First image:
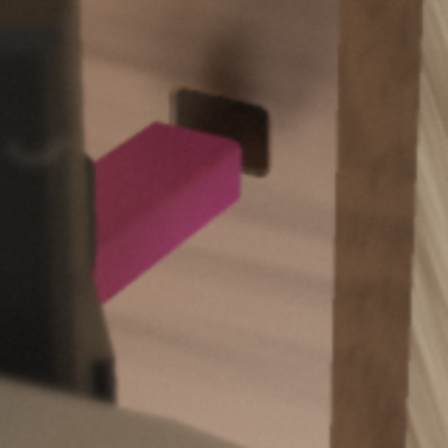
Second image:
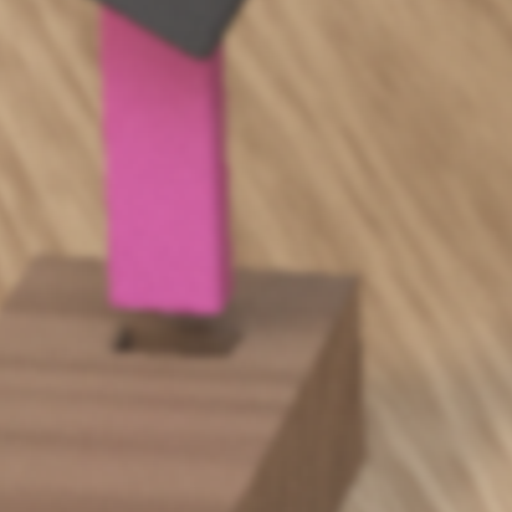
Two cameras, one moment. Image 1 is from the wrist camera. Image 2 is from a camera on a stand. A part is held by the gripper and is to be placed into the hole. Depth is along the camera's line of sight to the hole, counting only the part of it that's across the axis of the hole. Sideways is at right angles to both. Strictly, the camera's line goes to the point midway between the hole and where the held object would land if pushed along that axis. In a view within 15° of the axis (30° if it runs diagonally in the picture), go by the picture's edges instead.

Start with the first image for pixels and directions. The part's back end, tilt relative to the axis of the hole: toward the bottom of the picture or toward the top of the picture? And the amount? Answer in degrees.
0.1 deg up
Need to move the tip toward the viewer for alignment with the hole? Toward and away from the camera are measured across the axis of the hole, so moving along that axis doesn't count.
yes
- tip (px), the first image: [196, 160]
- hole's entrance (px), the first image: [219, 131]
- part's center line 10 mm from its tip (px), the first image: [120, 215]
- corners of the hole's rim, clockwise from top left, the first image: [173, 87], [267, 110], [266, 175], [174, 151]
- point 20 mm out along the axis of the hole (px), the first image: [63, 242]
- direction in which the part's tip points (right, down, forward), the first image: [0.50, -0.33, 0.80]
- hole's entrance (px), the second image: [176, 340]
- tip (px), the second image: [171, 298]
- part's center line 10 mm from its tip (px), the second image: [166, 158]
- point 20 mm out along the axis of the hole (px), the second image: [164, 60]
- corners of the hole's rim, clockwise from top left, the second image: [125, 322], [242, 330], [227, 358], [109, 349]
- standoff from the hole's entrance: 3 mm
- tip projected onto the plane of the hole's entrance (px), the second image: [173, 345]
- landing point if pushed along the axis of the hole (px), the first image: [220, 143]
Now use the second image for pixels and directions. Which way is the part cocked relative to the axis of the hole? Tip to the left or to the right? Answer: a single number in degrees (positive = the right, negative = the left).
-0.2
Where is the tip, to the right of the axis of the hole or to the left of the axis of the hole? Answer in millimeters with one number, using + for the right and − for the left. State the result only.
0
